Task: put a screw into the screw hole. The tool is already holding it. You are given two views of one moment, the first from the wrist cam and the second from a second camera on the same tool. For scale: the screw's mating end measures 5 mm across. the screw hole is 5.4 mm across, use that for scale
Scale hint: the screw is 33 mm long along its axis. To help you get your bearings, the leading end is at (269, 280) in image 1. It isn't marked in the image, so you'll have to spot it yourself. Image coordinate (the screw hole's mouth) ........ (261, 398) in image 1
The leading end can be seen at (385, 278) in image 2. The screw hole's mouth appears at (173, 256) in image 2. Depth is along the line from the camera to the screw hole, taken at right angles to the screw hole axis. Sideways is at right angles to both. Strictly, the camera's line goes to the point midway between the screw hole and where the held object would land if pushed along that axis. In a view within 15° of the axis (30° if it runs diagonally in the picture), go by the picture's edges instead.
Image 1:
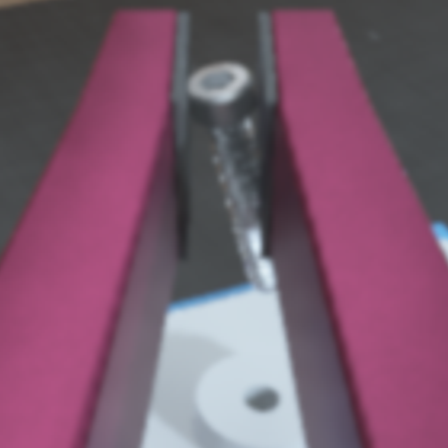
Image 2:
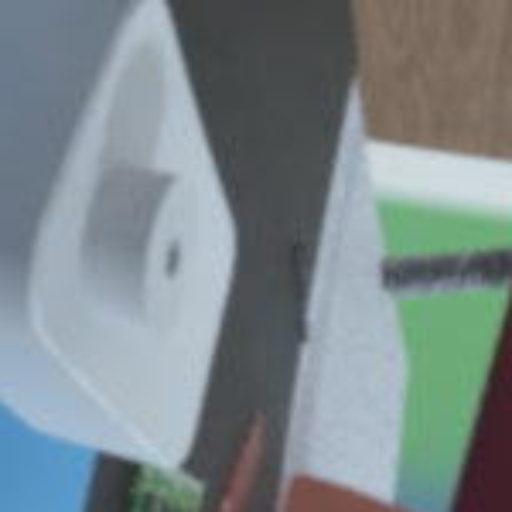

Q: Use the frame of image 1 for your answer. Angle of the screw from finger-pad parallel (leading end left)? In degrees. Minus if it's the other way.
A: -12

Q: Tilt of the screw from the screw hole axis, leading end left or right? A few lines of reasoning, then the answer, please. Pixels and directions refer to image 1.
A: Leading end at (269, 280)
30 mm back along its center line: (221, 99)
If it were straight, that would be at (302, 95)
The difference has a component of 78.3 px left
At about 8.81 px/mm, that's 78.3 / 8.81 = 8.9 mm
Its back end leans asin(8.9 / 30) = 17° that way, so its leading end points right
Answer: Right
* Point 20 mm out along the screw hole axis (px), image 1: (280, 309)
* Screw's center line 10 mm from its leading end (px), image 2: (473, 270)
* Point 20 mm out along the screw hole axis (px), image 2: (344, 291)
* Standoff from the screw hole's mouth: 24.3 mm
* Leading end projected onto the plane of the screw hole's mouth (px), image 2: (176, 236)
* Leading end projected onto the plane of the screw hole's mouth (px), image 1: (248, 391)

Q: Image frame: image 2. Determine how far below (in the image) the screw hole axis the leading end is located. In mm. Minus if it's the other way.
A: -2.3

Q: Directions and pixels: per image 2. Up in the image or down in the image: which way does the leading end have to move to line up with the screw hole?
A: Down

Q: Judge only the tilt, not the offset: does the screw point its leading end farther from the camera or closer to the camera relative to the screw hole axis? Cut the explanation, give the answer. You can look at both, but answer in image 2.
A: Farther

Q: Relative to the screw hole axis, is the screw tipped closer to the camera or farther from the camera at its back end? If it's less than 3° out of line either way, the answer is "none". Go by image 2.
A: Closer
